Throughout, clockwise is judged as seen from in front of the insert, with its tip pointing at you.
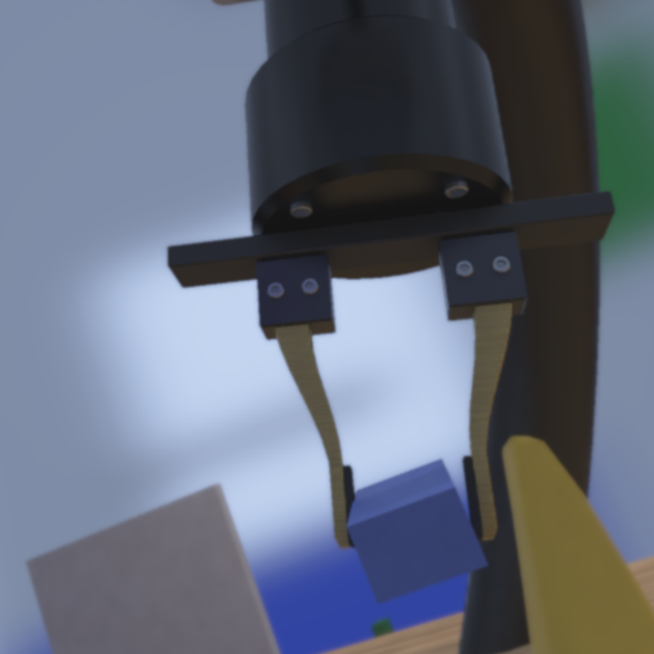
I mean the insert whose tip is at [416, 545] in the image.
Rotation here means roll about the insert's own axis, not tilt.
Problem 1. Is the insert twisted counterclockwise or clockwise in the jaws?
Counterclockwise
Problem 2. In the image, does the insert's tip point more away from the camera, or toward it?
Toward
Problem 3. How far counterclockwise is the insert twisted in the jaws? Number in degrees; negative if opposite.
+16.1
